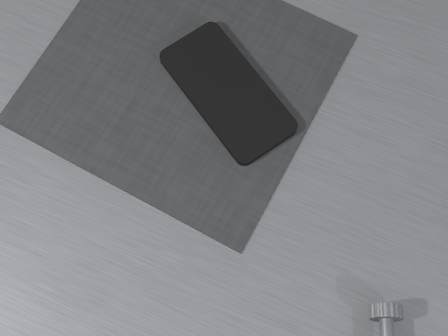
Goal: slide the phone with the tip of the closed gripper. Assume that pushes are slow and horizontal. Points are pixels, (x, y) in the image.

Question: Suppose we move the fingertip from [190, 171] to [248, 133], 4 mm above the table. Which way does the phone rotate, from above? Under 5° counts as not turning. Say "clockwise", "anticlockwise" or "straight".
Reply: anticlockwise
